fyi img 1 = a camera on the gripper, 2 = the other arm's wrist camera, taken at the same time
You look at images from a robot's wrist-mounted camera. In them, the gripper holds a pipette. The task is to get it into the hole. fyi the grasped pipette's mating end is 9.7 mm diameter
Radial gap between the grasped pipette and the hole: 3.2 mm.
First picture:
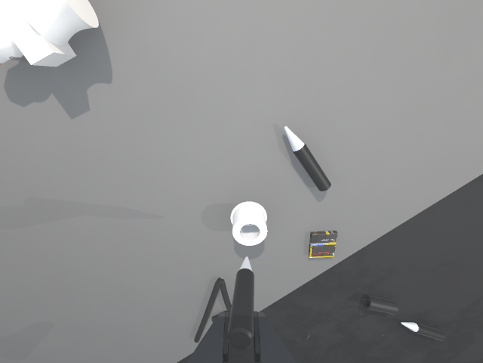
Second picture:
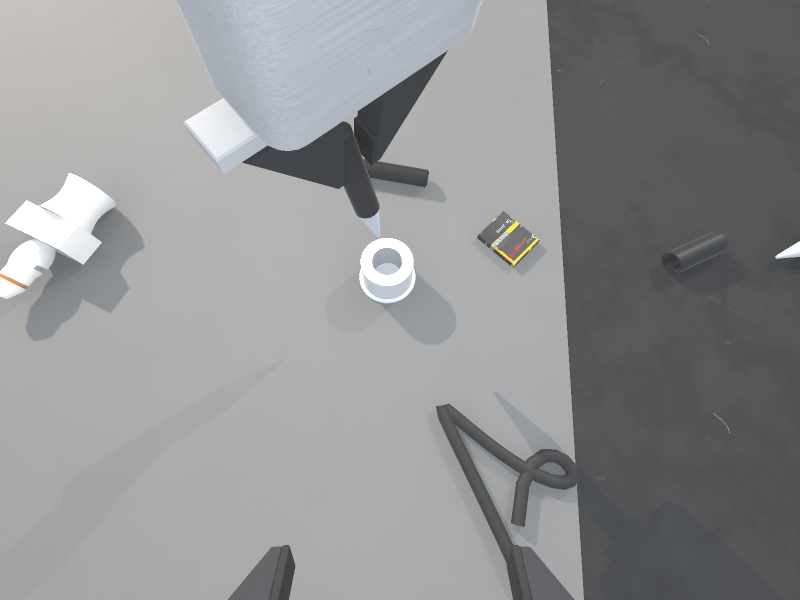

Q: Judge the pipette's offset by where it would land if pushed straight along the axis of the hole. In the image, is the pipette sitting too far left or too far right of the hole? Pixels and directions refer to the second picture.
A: Left
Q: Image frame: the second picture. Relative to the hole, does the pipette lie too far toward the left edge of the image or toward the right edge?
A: It lies too far toward the left edge.
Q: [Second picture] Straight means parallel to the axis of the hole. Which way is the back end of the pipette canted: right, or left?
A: It's canted left.
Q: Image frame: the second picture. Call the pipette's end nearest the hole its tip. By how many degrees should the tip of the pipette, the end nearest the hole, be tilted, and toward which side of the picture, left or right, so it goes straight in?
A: 12° to the left
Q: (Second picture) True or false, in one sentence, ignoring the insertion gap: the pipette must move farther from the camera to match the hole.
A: True, it must move farther from the camera.
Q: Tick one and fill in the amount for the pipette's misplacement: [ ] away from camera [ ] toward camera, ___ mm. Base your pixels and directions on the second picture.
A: Toward camera, 1 mm
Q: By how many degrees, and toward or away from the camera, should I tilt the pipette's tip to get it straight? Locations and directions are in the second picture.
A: 7 degrees, away from the camera.
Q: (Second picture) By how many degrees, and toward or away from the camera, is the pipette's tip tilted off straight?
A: 7 degrees, toward the camera.
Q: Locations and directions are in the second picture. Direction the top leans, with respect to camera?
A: Away from the camera.
